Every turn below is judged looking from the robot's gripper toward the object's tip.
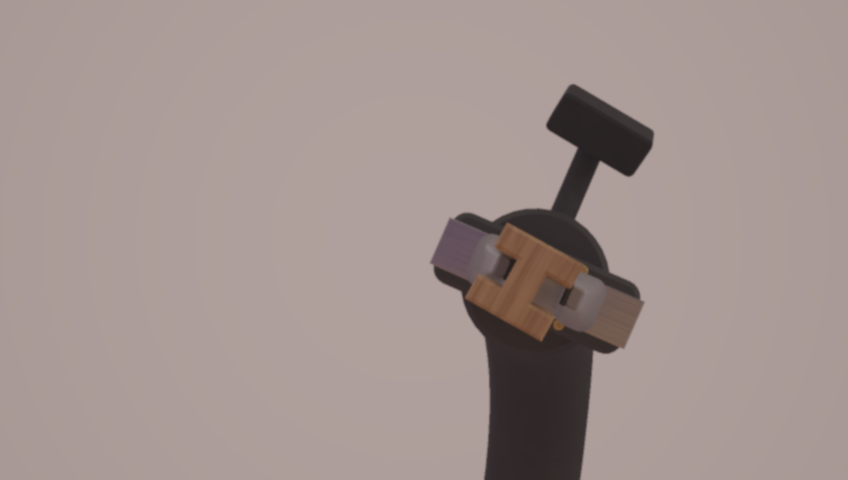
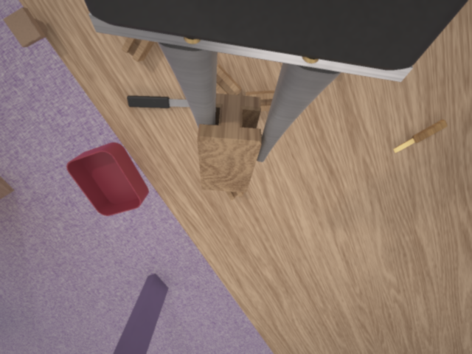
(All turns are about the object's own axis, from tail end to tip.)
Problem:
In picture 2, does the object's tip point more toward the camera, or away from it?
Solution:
away
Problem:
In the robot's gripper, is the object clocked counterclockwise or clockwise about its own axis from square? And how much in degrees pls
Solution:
counterclockwise, 5 deg
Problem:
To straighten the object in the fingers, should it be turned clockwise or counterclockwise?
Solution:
clockwise
